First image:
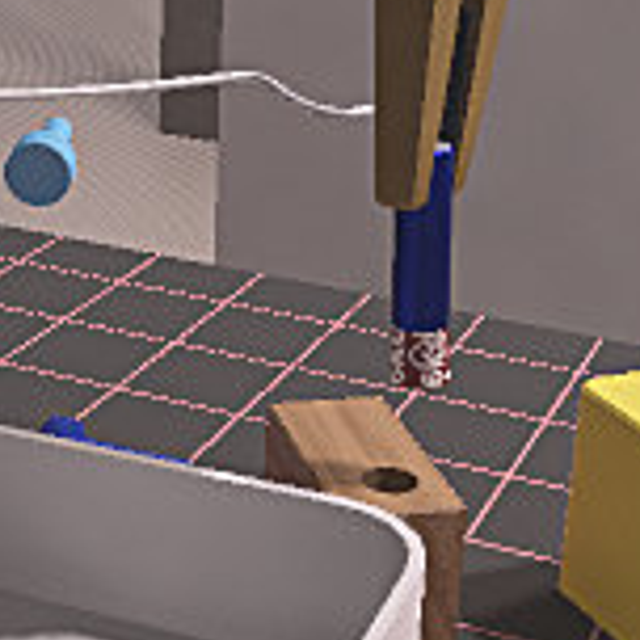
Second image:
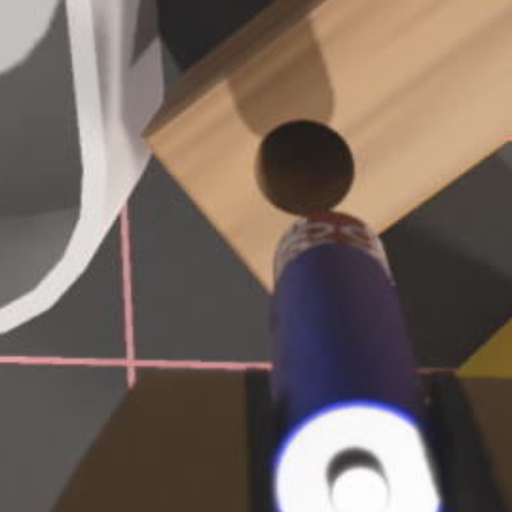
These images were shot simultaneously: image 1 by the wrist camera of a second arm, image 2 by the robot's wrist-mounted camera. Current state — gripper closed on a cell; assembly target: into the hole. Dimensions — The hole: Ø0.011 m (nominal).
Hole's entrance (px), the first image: (389,480)
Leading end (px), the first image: (419,381)
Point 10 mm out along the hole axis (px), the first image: (393,431)
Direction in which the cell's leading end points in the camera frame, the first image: [0.01, 0.97, 0.25]
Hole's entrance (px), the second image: (304,168)
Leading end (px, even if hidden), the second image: (329,264)
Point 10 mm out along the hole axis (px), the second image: (298,198)
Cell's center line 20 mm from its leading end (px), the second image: (339,340)
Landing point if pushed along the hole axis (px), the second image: (336,196)
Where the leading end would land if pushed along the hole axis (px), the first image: (411,476)
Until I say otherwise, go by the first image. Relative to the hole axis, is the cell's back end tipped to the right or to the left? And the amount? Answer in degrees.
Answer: 3 deg left
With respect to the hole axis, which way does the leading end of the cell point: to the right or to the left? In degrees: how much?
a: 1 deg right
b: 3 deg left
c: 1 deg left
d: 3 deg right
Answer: d
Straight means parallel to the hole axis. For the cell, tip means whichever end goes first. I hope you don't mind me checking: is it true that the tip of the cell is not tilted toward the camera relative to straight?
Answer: No
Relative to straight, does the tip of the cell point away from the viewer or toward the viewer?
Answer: toward
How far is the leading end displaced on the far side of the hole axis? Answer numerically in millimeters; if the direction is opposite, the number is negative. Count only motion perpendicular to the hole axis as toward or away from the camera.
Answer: 2.4
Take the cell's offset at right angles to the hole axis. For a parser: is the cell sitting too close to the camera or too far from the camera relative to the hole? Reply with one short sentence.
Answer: It is too far from the camera.
